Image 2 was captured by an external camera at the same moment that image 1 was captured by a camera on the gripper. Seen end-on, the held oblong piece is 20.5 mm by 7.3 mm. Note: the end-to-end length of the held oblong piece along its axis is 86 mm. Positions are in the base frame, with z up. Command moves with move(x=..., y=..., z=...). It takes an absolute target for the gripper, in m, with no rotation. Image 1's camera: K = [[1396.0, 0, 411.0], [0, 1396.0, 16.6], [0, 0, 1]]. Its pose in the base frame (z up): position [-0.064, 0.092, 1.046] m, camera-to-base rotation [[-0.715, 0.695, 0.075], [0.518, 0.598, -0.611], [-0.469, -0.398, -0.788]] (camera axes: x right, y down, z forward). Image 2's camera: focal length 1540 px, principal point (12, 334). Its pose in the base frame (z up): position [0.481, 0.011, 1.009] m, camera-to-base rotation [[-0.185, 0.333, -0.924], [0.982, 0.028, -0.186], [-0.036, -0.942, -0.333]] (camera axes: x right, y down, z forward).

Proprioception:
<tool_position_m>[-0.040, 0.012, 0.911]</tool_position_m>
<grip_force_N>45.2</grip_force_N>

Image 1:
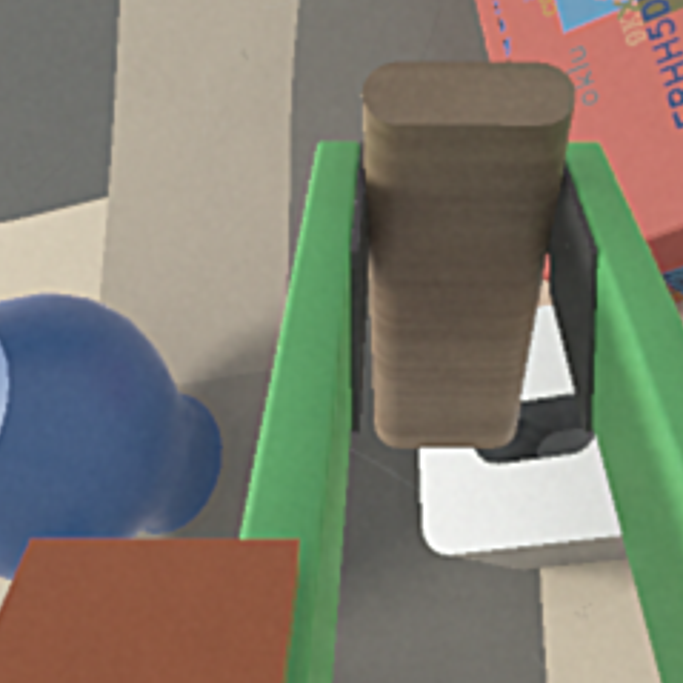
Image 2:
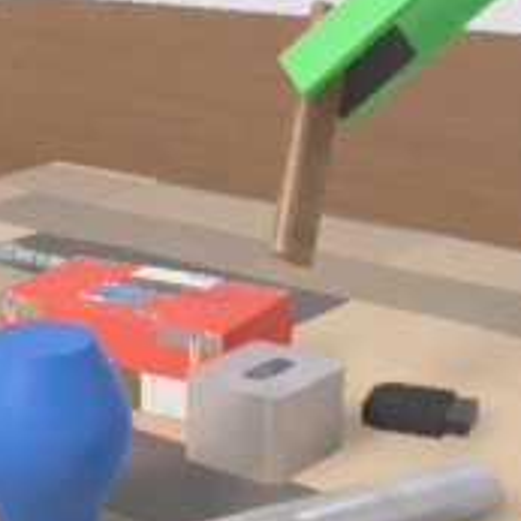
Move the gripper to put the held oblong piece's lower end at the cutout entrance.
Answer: move(x=-0.041, y=0.006, z=0.872)
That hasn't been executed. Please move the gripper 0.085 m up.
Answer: move(x=-0.040, y=0.012, z=0.996)
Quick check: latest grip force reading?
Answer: 45.2 N
